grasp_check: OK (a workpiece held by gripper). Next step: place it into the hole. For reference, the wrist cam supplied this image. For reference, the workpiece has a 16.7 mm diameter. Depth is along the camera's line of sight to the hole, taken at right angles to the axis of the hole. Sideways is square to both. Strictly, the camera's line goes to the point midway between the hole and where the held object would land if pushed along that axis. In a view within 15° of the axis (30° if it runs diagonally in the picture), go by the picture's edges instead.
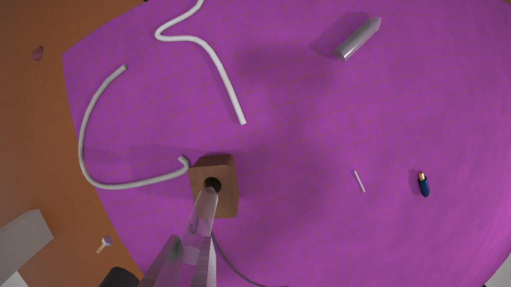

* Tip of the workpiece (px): (210, 188)
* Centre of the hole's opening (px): (212, 185)
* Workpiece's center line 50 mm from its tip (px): (200, 222)
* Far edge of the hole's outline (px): (208, 193)
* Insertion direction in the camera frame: [-0.02, -0.20, 0.98]
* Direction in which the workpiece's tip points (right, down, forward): [-0.04, -0.28, 0.96]
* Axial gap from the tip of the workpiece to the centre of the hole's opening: 7 mm
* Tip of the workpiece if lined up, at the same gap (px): (210, 188)
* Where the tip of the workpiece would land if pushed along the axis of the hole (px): (212, 185)
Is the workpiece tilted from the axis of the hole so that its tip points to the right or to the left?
Left
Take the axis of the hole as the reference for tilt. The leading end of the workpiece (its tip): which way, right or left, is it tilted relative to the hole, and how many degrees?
Left, 3°
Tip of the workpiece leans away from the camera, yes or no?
No
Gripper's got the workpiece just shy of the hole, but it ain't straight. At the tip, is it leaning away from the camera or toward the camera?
Toward
